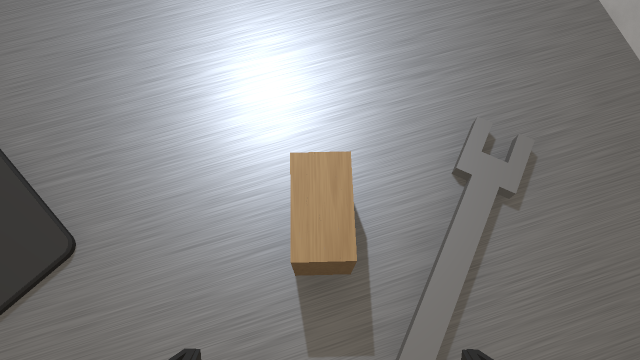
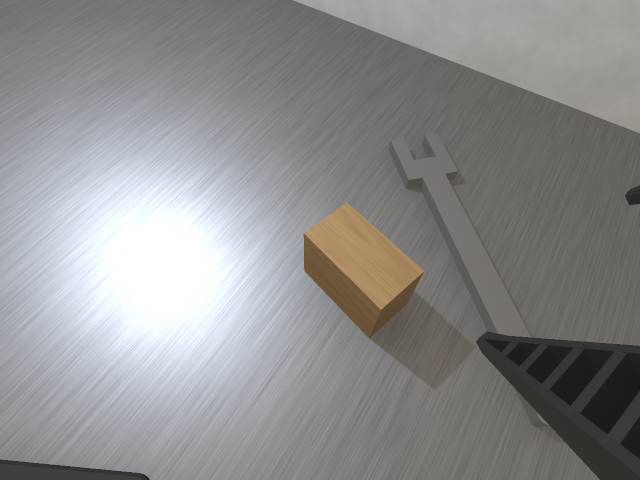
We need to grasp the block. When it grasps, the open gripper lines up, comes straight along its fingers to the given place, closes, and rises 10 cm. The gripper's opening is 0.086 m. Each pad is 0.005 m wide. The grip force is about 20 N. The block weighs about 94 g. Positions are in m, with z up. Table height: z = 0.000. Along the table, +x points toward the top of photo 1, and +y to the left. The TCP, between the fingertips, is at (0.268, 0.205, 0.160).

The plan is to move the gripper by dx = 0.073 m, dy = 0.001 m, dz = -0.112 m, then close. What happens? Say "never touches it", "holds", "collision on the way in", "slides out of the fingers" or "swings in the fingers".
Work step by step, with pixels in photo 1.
Open fingertips: (255, 224) and (391, 225)
Their height above the table: 0.048 m
Way in: clear.
The fingers overlap it by 0.010 m from their tips.
Width at the pads: 0.039 m
Once gripped, the pads press on it head-on.
Weight: about 94 g
Center of mass: (321, 216)
The pads can hold that.
Answer: holds

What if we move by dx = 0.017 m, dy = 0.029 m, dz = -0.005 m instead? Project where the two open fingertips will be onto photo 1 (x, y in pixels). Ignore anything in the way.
(129, 301) and (370, 301)

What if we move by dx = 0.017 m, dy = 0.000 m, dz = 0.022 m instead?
(187, 295) and (477, 296)

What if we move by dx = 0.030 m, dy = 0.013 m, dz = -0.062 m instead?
(213, 285) and (388, 285)

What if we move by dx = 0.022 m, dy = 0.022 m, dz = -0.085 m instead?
(204, 305) and (365, 306)

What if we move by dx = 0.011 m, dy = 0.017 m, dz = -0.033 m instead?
(181, 323) and (391, 324)
